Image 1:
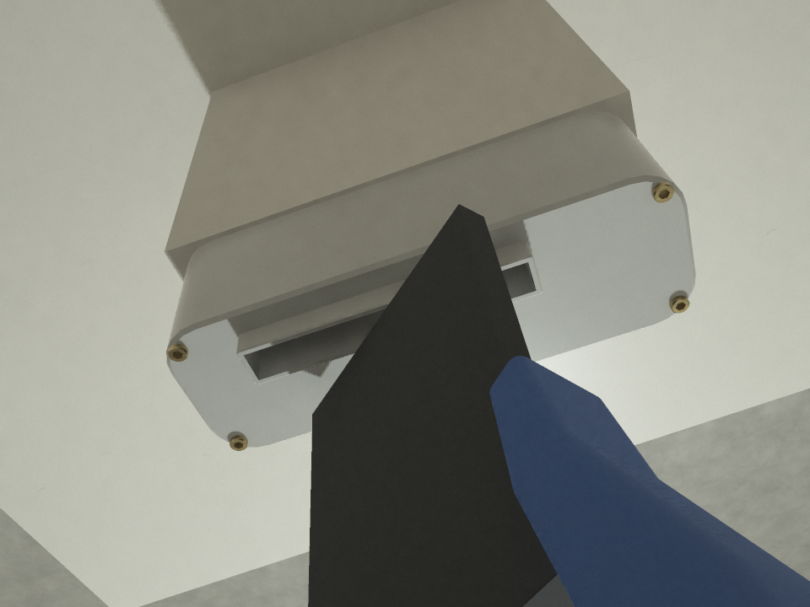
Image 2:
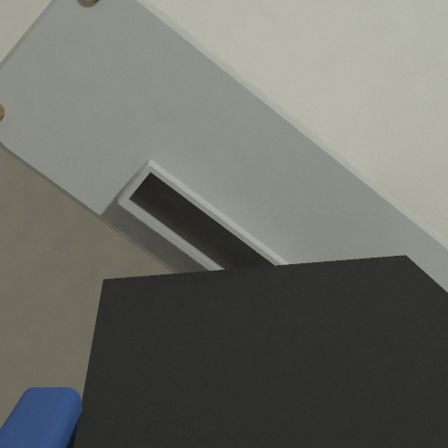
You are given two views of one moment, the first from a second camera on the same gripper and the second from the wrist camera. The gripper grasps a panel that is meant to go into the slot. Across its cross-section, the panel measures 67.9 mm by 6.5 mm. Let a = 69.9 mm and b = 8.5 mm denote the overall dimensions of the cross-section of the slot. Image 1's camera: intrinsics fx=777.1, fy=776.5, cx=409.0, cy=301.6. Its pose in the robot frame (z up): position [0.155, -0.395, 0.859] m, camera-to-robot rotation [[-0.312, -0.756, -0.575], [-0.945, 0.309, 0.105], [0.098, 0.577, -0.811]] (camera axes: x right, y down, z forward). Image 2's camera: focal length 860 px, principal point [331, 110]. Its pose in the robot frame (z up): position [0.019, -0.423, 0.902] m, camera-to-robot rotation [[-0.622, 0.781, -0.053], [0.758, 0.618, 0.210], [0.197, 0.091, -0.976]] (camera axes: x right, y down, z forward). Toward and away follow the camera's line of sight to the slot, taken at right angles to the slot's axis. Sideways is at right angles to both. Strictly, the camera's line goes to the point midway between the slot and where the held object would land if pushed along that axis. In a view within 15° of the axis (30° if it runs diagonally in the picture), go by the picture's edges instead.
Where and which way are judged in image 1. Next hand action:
Turn the panel 41° clockwise, as seen from its tail end. Then slide it straight in.
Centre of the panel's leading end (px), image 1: [391, 322]
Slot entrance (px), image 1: [388, 323]
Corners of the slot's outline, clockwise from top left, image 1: [243, 355], [528, 262], [536, 290], [258, 380]
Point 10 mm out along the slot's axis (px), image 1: [392, 349]
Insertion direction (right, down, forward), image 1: [-0.10, -0.58, 0.81]
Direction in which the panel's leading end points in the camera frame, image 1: [-0.09, -0.58, 0.81]
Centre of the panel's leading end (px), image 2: [260, 280]
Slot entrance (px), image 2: [263, 280]
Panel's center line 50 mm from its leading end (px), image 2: [298, 367]
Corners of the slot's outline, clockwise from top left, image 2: [150, 171], [390, 352], [367, 381], [125, 202]
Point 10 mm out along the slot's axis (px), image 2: [268, 293]
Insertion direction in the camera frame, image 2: [-0.20, -0.09, 0.98]
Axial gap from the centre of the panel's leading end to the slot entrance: 0.5 mm
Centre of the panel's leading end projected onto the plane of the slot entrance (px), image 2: [260, 279]
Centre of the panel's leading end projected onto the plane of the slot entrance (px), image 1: [391, 321]
